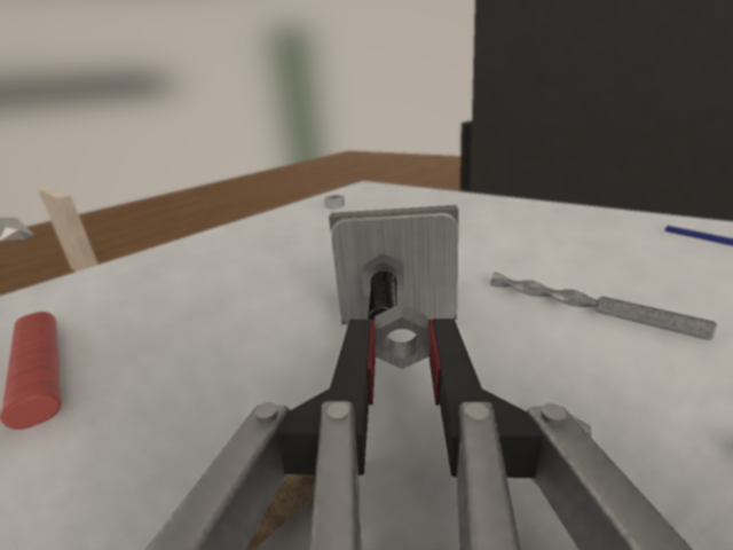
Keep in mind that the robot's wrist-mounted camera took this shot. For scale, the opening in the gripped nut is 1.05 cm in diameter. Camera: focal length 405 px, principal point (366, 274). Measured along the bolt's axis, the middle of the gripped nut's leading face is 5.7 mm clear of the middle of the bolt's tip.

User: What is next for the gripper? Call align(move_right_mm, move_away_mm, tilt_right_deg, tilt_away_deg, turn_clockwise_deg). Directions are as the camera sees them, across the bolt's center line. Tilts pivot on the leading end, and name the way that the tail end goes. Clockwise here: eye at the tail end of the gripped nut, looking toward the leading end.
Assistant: align(-6.0, 0.5, 0, 0, 0)
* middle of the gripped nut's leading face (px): (401, 328)
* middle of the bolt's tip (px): (382, 320)
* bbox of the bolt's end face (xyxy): [368, 307, 397, 332]
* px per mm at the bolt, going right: 3.0
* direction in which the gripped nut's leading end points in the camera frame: [0.05, -0.43, 0.90]
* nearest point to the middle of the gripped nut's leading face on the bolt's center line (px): (382, 329)
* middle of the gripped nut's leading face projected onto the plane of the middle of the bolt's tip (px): (400, 318)
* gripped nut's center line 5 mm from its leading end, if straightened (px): (401, 337)
